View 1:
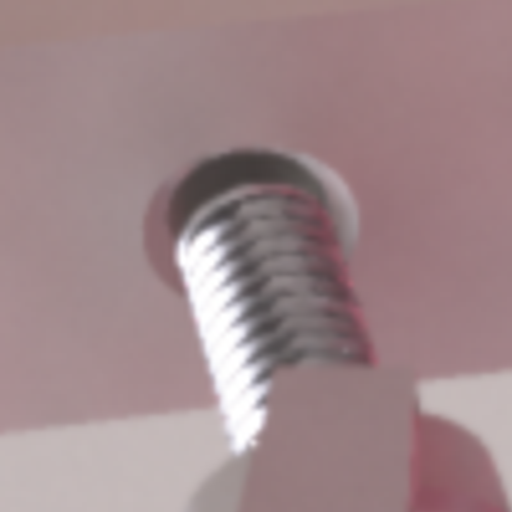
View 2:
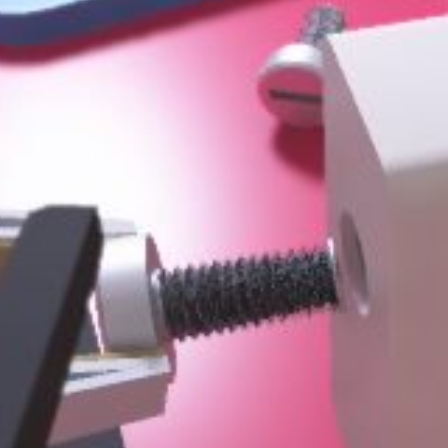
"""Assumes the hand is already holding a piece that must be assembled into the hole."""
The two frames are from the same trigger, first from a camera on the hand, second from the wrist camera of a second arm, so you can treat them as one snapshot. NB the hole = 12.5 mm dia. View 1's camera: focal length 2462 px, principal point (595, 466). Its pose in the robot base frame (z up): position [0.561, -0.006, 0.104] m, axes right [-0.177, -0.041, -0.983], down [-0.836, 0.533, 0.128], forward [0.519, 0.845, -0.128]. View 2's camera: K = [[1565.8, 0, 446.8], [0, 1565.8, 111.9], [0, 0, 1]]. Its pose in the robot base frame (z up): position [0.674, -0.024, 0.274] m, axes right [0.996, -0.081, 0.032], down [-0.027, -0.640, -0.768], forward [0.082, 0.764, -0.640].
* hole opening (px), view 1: (251, 231)
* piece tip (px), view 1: (254, 235)
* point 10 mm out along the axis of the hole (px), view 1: (262, 316)
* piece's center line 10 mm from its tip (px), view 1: (284, 333)
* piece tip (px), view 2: (339, 275)
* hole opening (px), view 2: (354, 262)
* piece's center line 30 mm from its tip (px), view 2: (141, 310)
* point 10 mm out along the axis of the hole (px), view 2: (290, 275)
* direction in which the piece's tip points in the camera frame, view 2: [0.98, -0.17, 0.07]
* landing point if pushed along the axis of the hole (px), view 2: (357, 271)
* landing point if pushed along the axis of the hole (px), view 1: (251, 211)
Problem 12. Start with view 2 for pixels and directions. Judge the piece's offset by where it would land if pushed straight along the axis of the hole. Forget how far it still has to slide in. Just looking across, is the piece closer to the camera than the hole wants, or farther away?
closer
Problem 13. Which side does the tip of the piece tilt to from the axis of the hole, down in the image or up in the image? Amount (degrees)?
down, 1°
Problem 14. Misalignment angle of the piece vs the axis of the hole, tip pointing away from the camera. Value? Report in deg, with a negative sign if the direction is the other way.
-11
